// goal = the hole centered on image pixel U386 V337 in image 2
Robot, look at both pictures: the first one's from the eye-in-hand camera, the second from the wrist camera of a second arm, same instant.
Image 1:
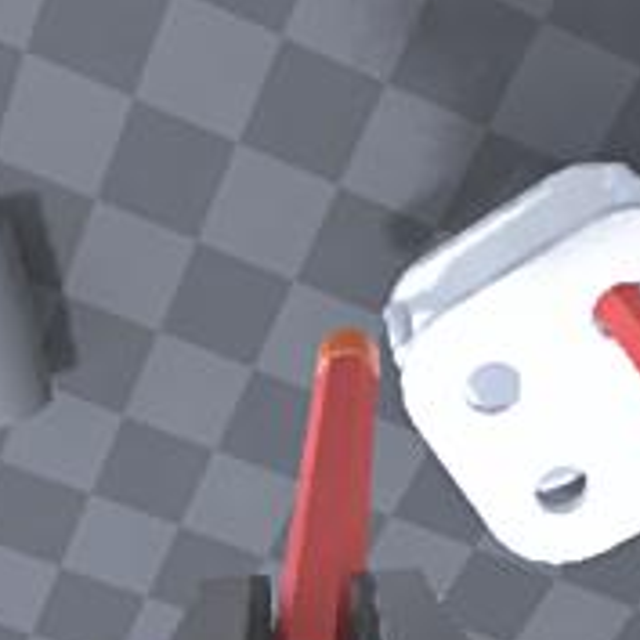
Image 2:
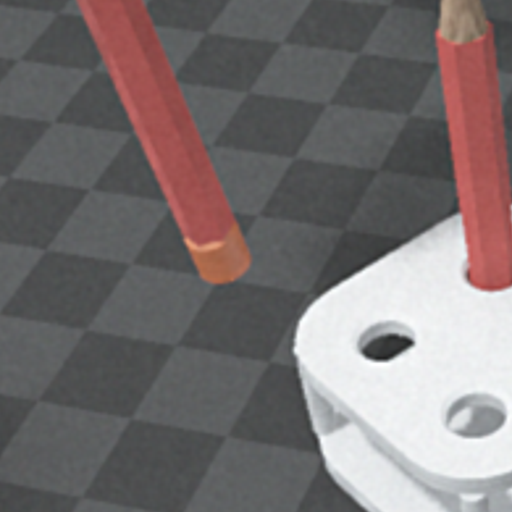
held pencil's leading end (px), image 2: (226,268)
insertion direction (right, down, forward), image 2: [0.04, 0.71, 0.71]
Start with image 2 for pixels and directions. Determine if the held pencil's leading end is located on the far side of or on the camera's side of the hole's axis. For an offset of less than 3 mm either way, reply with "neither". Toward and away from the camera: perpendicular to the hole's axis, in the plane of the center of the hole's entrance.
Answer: far side
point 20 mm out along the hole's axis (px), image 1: (516,440)
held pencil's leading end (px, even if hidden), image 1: (349,352)
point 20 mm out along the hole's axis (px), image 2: (371,261)
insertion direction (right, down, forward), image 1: [0.01, -0.44, 0.90]
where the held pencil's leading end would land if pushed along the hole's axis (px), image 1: (345,327)
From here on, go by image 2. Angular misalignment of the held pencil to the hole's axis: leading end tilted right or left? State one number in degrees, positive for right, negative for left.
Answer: 6
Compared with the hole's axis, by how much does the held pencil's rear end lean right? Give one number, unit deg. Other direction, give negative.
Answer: -6
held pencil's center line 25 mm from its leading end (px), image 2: (184,171)
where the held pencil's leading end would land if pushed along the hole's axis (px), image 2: (238,310)
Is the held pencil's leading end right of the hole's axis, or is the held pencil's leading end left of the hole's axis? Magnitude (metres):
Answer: 0.027 m left
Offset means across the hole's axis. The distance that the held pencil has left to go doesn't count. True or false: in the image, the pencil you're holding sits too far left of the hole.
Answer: True
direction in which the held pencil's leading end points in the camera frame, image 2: [0.15, 0.68, 0.72]
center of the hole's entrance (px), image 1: (495,390)
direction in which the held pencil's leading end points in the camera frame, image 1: [0.11, -0.45, 0.89]
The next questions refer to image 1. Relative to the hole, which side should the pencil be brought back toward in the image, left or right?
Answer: Right
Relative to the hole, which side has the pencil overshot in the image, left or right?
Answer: Left
